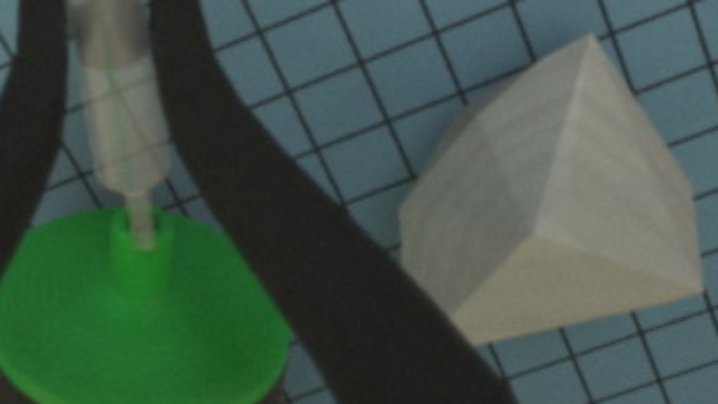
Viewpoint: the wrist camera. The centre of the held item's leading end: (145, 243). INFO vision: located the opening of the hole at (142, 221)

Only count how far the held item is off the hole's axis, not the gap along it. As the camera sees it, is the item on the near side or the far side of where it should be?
the near side
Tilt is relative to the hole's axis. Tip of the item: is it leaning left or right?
Right.
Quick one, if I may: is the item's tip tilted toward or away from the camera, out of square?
Away
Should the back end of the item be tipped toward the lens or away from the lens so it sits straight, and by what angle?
Away from the lens, 2°
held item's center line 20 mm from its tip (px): (125, 125)
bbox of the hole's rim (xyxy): [124, 209, 161, 232]
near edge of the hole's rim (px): (141, 232)
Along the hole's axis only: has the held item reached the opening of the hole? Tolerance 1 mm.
yes
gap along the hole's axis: 0.4 mm
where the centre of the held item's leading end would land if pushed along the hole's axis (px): (145, 246)
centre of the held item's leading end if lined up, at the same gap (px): (142, 218)
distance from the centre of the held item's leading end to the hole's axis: 5.6 mm
